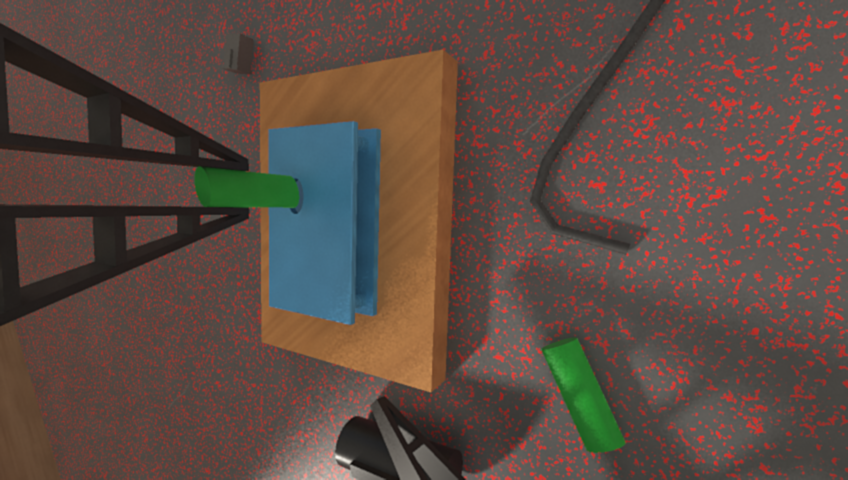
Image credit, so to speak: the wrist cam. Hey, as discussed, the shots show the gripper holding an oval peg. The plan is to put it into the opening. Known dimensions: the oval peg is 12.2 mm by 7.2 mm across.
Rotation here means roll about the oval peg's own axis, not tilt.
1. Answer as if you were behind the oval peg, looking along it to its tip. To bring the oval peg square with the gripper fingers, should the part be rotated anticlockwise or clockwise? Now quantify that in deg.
Clockwise, 20 degrees

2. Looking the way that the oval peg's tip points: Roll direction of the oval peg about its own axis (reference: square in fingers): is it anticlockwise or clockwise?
Anticlockwise
